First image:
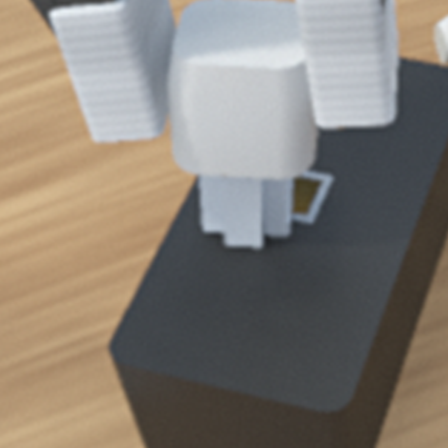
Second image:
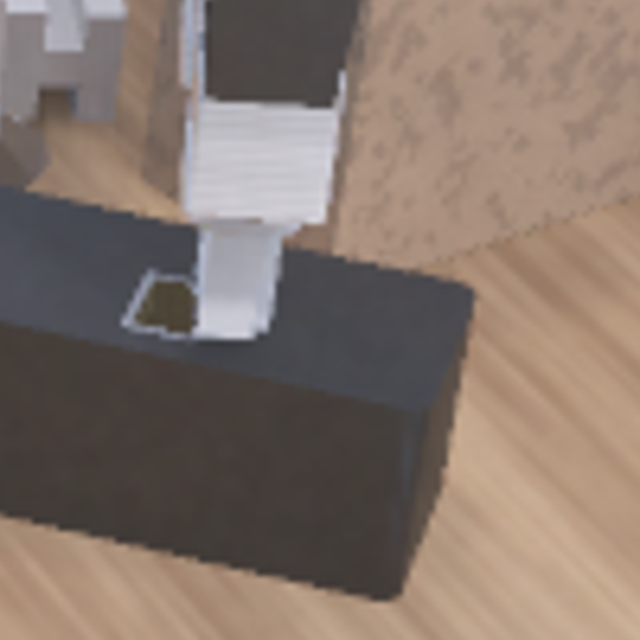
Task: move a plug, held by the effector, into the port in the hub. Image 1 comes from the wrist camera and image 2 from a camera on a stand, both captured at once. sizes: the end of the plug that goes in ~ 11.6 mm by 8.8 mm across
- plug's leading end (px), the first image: x=248, y=216
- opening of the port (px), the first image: x=274, y=190
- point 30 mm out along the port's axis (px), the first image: x=257, y=23
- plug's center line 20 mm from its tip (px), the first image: x=245, y=112
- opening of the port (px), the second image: x=171, y=306
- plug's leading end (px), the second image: x=221, y=319
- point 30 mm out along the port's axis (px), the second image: x=202, y=86
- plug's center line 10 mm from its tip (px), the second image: x=232, y=243
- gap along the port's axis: 1 mm
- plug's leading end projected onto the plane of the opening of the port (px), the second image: x=220, y=323
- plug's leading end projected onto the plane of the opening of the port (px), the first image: x=248, y=219
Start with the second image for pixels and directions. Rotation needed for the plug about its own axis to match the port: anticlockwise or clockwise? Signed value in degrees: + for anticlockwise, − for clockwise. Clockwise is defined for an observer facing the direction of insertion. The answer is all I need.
-14
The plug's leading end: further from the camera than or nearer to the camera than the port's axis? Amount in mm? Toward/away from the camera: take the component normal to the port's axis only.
3 mm nearer
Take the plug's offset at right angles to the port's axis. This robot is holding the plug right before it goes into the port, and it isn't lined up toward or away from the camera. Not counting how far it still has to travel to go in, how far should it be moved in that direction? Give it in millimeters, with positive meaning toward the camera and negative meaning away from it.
-3 mm
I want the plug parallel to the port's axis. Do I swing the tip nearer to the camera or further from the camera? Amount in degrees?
5° further
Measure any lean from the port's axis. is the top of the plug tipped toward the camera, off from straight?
no
